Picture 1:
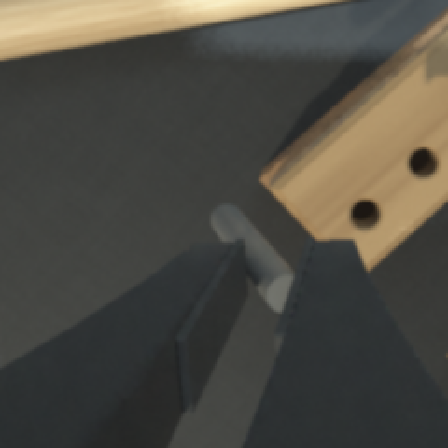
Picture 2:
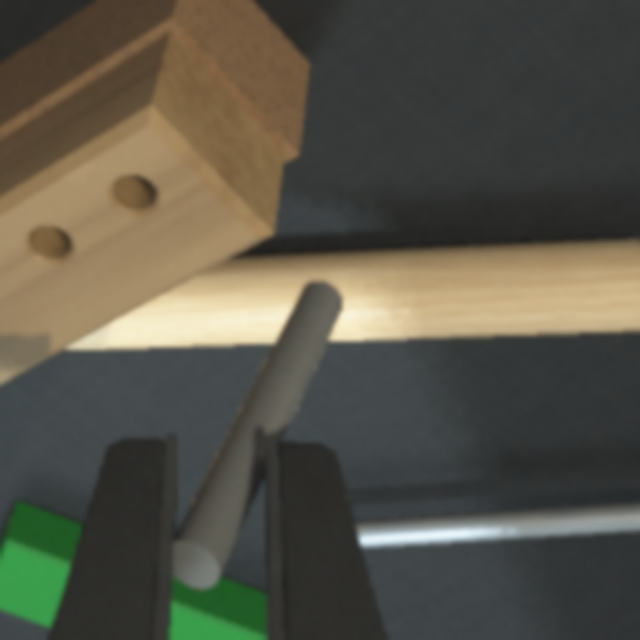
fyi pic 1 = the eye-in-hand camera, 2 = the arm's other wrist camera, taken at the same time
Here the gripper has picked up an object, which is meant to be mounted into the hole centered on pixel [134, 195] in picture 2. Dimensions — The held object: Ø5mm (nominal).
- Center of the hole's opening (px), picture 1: [365, 214]
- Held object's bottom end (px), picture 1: [226, 219]
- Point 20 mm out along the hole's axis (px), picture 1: [375, 231]
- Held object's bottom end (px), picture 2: [322, 299]
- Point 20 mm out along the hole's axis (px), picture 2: [102, 318]
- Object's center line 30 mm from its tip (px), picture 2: [229, 488]
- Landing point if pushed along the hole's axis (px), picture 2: [328, 225]
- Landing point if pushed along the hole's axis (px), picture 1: [230, 209]
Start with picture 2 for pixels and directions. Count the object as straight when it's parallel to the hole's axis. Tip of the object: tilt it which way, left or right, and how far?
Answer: 15° to the left
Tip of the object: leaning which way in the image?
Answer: Right
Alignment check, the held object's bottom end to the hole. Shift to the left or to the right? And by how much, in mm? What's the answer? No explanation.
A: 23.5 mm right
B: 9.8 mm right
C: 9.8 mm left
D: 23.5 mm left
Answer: D
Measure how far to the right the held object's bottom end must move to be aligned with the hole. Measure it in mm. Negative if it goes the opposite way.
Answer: -23.5
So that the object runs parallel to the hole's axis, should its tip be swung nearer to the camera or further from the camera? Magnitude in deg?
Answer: Nearer, 5 degrees
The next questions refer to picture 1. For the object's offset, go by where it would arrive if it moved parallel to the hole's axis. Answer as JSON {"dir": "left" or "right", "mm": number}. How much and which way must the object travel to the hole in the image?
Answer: {"dir": "right", "mm": 23.5}
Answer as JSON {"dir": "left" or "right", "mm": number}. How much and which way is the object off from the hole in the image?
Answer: {"dir": "left", "mm": 23.5}
